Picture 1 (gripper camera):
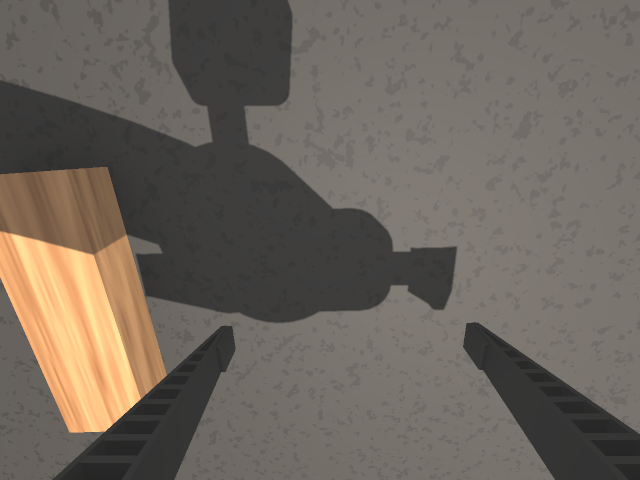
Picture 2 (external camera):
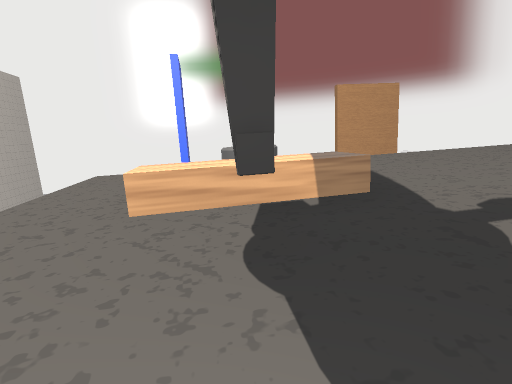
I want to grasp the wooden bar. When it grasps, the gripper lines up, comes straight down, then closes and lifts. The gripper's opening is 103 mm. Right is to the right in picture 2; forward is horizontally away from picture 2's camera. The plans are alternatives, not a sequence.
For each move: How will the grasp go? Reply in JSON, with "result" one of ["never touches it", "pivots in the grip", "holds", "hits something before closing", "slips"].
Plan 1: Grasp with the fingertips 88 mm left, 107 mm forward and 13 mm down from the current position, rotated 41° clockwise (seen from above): {"result": "slips"}
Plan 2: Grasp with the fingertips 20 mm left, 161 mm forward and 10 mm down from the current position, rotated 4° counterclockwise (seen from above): {"result": "hits something before closing"}
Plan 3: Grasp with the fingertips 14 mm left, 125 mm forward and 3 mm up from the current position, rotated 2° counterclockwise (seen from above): {"result": "never touches it"}
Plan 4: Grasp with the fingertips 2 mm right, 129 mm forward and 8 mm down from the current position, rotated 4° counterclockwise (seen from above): {"result": "holds"}
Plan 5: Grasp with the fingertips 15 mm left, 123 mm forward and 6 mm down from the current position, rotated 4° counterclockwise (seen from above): {"result": "holds"}
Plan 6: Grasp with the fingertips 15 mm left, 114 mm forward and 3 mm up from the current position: {"result": "never touches it"}
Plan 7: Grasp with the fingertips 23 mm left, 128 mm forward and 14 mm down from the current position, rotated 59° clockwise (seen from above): {"result": "hits something before closing"}
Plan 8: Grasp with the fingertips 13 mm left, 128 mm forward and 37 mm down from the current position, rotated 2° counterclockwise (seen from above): {"result": "hits something before closing"}
